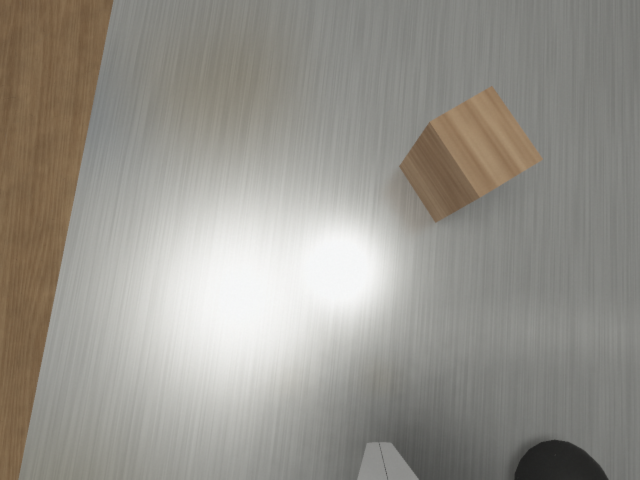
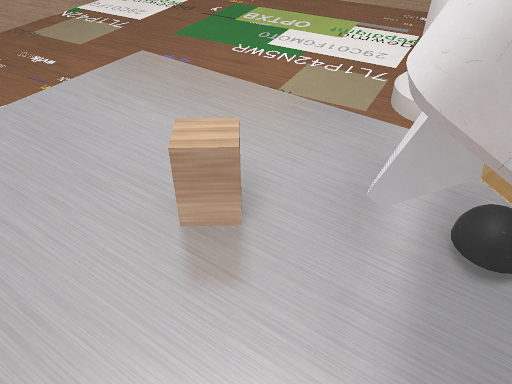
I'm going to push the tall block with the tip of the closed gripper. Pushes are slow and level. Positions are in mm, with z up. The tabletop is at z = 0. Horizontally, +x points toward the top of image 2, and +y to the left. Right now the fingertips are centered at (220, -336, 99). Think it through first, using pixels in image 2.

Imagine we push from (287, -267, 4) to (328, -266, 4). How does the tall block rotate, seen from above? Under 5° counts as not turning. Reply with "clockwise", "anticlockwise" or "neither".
Center of mass: (209, 173)
Path: (214, 246) to (218, 203)
Looking along the push, its line passes 5 mm right of the center of mass.
Pushing on the right turns it counterclockwise.
Answer: anticlockwise
